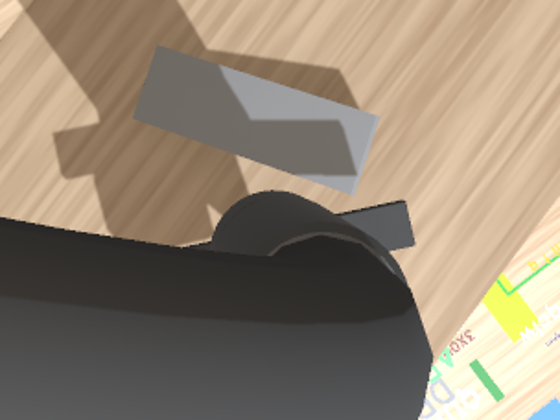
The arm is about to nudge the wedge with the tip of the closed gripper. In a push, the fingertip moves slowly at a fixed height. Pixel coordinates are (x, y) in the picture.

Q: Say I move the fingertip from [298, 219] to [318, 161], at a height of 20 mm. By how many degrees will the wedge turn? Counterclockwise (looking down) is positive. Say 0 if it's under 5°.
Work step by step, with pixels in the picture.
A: In the picture, it goes mostly up.
The center of mass is at [279, 127].
The push's line passes right of the center of mass.
Pushing up, right of the center of mass, turns it counterclockwise.
Answer: 14
